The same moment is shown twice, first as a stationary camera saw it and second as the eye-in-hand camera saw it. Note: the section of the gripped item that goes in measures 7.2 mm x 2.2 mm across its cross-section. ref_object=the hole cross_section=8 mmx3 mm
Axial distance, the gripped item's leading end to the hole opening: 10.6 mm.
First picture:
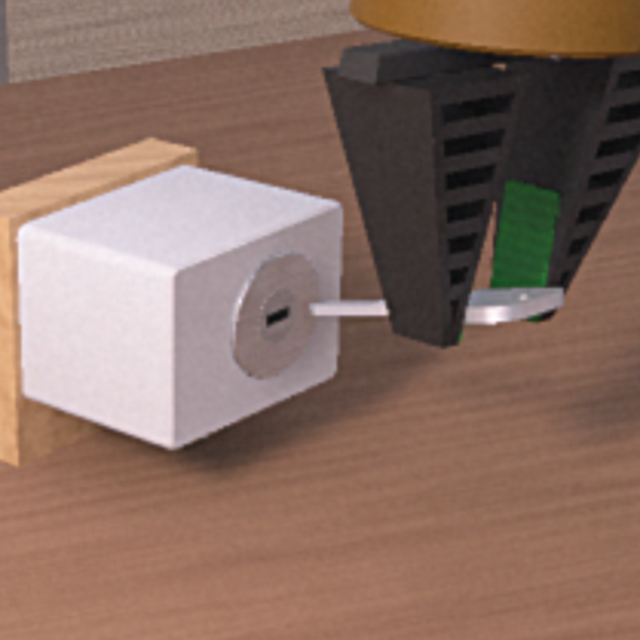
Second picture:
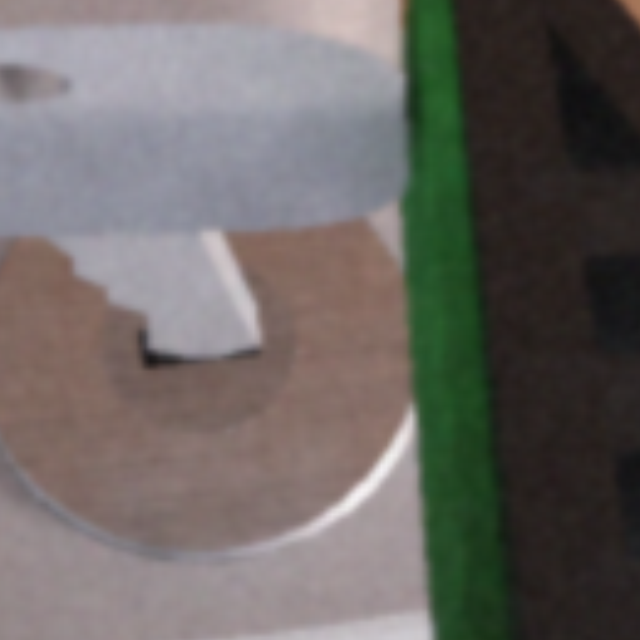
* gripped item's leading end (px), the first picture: (312, 308)
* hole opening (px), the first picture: (277, 316)
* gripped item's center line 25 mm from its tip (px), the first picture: (405, 307)
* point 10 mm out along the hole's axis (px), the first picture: (310, 326)
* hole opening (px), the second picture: (198, 343)
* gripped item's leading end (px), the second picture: (203, 338)
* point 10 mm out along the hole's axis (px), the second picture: (192, 280)
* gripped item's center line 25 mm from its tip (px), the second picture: (141, 243)
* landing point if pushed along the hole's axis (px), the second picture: (209, 402)
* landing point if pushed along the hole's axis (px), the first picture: (277, 298)
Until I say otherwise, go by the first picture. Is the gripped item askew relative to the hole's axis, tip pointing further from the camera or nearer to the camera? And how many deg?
0 degrees
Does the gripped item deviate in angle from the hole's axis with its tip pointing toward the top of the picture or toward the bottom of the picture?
down
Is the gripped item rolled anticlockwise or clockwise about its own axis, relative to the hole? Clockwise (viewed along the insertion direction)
clockwise
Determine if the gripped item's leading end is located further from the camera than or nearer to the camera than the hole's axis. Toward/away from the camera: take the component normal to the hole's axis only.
nearer
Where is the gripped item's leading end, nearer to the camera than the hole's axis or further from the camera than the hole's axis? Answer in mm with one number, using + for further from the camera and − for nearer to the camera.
-2.1
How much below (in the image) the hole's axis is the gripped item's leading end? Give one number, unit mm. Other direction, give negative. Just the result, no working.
-3.9
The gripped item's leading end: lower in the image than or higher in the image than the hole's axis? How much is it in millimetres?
3.9 mm higher
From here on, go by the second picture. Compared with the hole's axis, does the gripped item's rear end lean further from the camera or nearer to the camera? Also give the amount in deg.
12 degrees nearer
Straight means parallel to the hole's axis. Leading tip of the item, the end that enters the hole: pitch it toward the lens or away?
Toward the lens
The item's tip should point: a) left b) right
a
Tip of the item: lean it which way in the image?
Left
